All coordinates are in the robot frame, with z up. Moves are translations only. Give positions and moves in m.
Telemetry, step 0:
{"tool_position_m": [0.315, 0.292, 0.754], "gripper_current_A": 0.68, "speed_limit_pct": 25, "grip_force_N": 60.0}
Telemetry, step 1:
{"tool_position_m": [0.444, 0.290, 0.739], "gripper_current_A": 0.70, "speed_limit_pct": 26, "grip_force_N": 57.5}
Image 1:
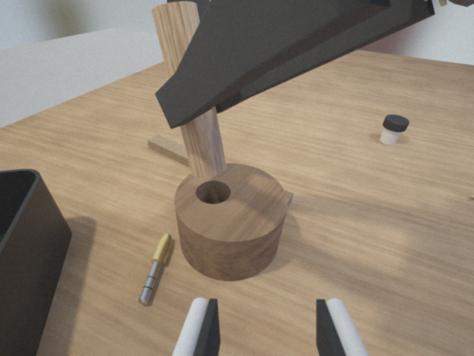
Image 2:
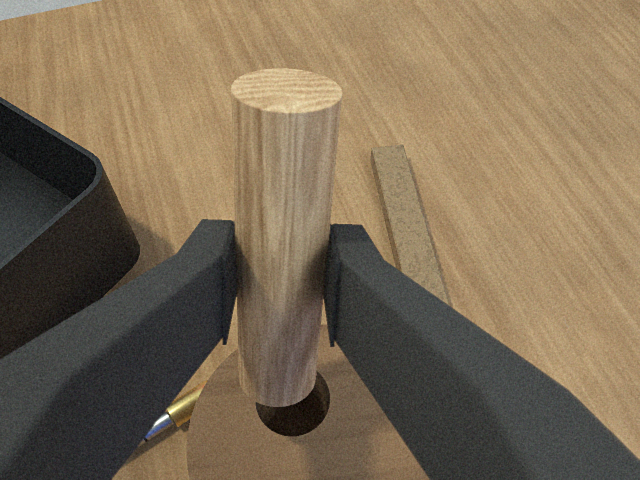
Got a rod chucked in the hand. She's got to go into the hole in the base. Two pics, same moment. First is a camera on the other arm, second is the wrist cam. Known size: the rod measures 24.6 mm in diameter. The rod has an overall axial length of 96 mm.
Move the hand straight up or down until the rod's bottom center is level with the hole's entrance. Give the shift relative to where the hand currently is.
[0.000, 0.000, -0.023]
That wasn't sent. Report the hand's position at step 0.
[0.315, 0.292, 0.754]
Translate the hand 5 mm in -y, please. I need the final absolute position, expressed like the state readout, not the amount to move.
[0.444, 0.285, 0.739]
